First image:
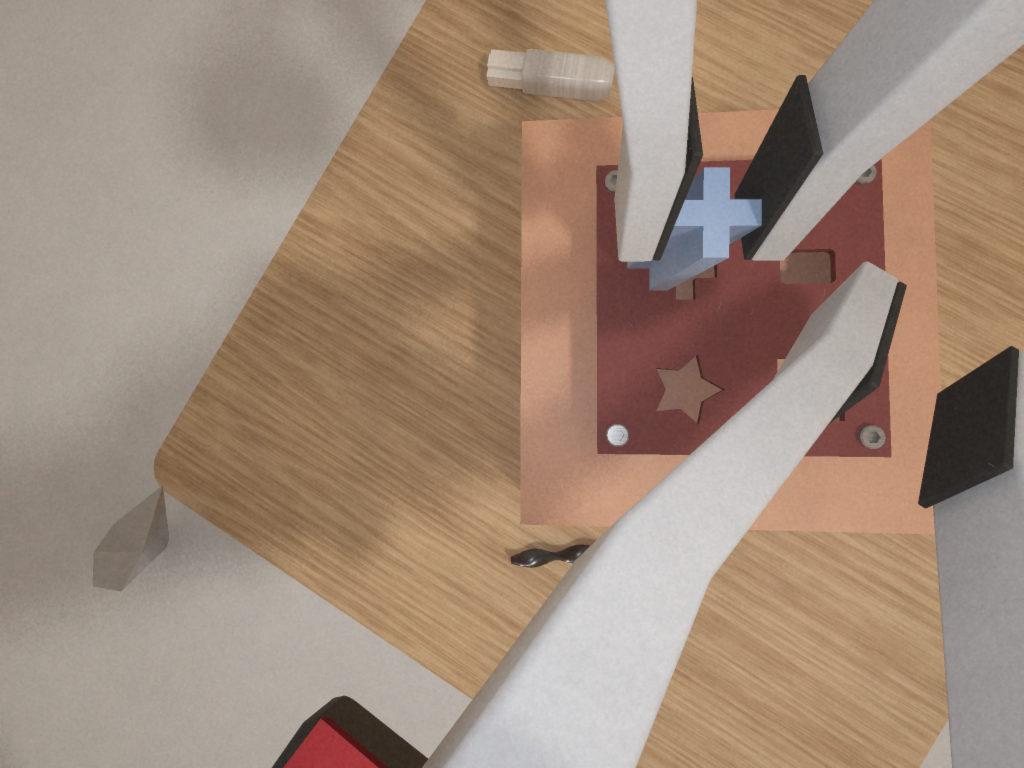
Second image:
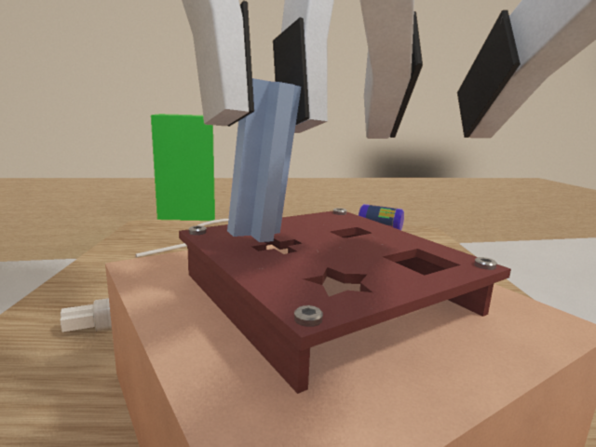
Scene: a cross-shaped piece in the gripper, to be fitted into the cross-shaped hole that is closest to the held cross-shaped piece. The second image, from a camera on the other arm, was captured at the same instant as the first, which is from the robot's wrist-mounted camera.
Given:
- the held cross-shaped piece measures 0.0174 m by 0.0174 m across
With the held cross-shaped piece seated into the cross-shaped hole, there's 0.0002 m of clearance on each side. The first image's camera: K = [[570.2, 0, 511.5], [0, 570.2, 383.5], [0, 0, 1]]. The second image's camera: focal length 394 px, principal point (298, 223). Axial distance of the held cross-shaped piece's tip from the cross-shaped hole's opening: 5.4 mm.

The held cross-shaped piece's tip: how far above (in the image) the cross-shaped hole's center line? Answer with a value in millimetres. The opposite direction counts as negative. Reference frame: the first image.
1.6
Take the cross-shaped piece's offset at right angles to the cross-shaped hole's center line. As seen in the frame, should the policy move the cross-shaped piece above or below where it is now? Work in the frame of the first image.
Below
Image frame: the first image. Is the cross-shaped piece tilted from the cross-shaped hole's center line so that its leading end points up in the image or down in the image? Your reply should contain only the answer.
Up
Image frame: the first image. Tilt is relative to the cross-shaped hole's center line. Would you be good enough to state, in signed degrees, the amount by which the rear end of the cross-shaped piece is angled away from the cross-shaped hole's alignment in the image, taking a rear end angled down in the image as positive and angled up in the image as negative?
+5°
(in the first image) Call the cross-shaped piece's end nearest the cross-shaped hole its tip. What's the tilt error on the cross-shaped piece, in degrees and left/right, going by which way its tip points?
4° left
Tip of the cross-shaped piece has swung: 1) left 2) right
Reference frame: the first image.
1
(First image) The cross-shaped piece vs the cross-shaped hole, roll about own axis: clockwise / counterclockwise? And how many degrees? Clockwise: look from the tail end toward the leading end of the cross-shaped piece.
0°
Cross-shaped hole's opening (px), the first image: (685, 268)
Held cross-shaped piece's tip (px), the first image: (658, 259)
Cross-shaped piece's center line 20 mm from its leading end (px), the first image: (677, 243)
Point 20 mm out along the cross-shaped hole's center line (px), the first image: (701, 248)
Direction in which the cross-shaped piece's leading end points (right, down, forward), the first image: [0.02, -0.03, 1.00]
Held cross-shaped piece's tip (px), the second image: (254, 232)
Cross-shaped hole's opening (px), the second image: (277, 244)
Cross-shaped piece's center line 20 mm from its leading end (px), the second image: (261, 174)
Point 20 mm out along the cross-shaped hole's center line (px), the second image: (278, 188)
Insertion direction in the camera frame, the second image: [-0.04, 0.96, 0.27]
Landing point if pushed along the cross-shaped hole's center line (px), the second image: (254, 247)
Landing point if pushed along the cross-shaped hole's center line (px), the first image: (655, 264)
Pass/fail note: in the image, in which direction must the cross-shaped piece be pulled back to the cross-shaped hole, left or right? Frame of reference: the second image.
Right
